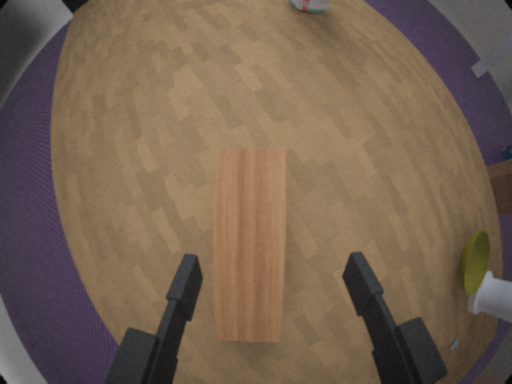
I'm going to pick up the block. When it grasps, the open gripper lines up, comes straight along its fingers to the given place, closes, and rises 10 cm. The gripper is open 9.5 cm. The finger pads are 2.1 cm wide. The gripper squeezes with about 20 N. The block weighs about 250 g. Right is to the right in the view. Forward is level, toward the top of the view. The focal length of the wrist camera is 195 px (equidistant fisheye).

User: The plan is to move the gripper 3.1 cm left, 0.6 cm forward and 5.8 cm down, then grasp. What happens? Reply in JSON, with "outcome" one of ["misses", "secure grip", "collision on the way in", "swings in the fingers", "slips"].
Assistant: {"outcome": "secure grip"}

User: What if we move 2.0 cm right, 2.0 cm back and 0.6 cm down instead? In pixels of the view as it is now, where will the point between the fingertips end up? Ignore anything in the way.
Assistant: (303, 293)

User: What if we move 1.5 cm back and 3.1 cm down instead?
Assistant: (271, 276)

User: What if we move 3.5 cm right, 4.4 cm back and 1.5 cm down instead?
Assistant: (317, 314)

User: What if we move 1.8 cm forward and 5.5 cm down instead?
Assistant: (270, 233)

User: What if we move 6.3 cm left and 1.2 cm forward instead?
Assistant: (178, 247)

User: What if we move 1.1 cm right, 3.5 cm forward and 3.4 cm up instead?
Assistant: (306, 214)

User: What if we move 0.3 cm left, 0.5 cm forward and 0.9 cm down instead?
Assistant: (269, 259)
